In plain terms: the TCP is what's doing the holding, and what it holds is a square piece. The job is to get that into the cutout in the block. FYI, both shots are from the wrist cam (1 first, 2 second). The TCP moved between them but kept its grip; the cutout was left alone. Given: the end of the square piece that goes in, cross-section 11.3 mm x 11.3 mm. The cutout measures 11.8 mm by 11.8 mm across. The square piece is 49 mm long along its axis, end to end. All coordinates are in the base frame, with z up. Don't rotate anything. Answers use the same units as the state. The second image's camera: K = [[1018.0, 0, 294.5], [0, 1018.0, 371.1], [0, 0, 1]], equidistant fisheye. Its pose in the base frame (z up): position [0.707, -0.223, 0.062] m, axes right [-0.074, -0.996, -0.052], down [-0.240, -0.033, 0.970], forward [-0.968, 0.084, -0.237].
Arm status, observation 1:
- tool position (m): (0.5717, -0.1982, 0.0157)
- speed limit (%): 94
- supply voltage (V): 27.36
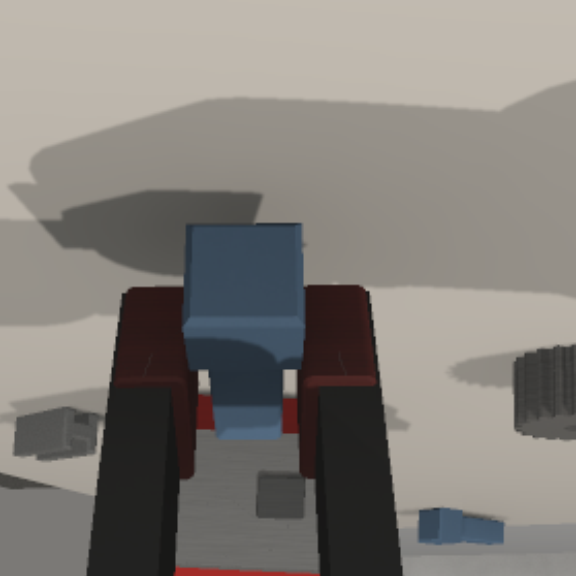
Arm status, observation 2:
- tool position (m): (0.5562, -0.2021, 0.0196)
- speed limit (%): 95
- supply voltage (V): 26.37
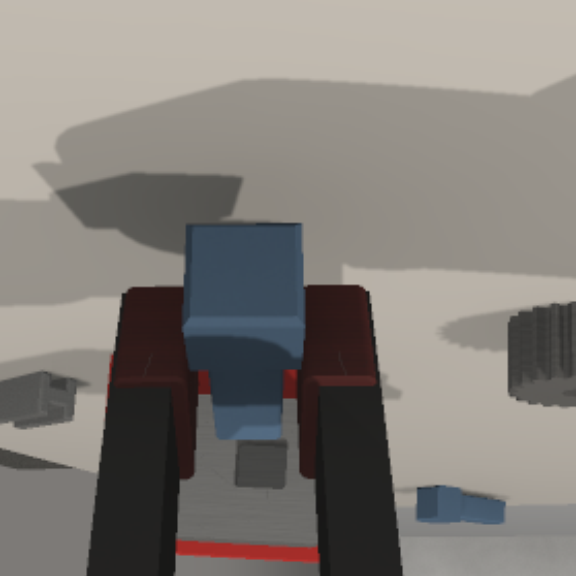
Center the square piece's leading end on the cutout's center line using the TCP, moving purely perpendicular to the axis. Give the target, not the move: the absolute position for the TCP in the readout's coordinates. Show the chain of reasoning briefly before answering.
Now at (0.5562, -0.2021, 0.0196)
Move by (0.0000, -0.0001, 0.0006)
x: 0.5562 + 0.0000 = 0.5562
y: -0.2021 - 0.0001 = -0.2022
z: 0.0196 + 0.0006 = 0.0202
=> (0.5562, -0.2022, 0.0202)
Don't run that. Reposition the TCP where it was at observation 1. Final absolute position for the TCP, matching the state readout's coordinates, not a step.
(0.5717, -0.1982, 0.0157)
